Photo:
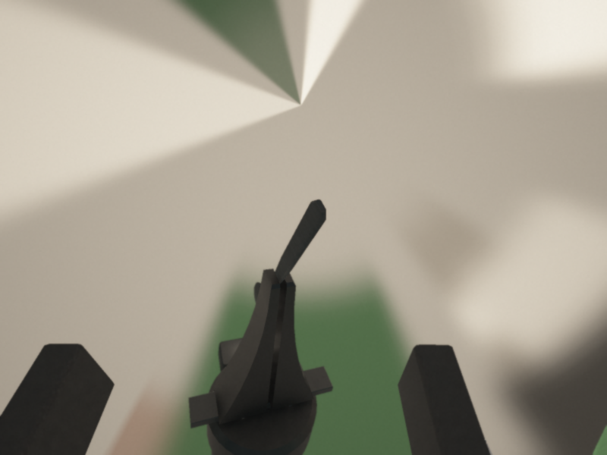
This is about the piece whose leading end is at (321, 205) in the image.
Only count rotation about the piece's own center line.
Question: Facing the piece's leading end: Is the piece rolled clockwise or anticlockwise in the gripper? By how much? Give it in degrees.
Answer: 14 degrees anticlockwise
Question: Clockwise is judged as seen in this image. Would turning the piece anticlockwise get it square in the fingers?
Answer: No
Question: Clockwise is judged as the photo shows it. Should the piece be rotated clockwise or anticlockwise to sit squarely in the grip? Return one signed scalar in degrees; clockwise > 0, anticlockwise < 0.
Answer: 14
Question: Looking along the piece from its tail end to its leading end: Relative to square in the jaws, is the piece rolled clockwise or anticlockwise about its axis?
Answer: Clockwise
